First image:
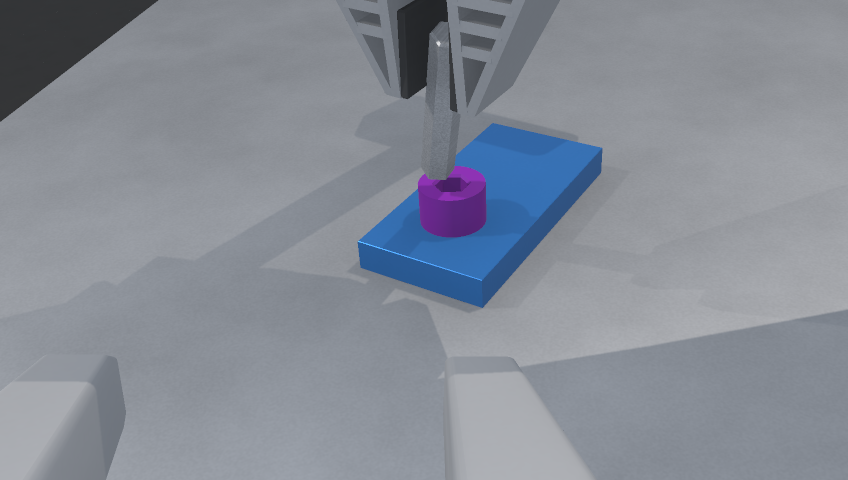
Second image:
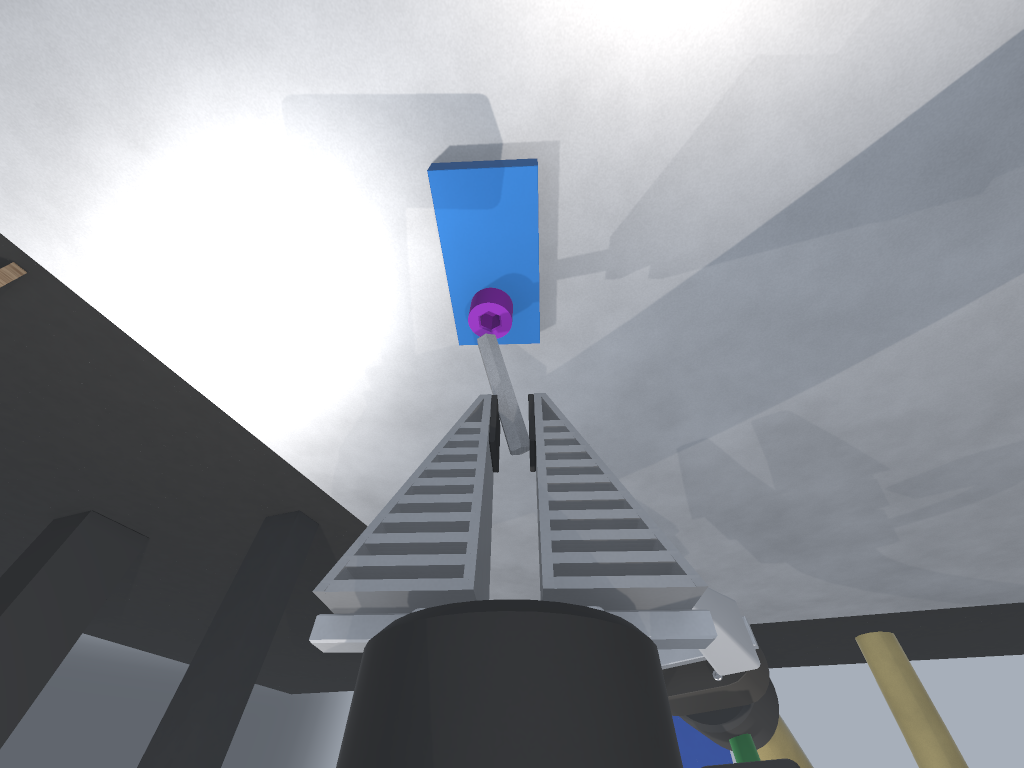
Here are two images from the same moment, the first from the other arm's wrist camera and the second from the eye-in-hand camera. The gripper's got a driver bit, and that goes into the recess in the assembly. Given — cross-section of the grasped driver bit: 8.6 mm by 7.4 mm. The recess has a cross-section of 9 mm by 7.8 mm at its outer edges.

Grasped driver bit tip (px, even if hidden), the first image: [437, 169]
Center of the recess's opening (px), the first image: [451, 182]
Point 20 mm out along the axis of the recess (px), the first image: [448, 114]
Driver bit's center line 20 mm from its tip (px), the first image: [442, 119]
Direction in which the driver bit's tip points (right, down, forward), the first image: [-0.05, 0.54, 0.84]
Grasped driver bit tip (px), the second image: [486, 339]
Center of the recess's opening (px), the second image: [490, 321]
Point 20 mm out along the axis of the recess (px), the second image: [486, 353]
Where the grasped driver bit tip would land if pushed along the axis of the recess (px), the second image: [487, 330]
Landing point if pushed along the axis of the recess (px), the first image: [438, 188]

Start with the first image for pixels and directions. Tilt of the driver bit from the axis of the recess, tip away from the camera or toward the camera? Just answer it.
Away

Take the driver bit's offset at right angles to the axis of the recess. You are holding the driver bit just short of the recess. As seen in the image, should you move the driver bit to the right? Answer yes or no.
Yes

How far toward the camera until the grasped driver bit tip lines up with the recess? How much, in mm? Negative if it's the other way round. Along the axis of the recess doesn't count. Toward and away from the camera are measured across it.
-2.8

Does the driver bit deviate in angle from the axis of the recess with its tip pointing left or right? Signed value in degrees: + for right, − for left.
-5

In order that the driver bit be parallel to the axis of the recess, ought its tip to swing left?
No

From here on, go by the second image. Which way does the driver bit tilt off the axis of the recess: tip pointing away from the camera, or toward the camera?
Toward

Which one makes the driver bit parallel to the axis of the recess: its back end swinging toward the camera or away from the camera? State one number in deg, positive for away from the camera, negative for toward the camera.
-14

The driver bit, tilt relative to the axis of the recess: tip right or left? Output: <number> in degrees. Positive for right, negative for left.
-20
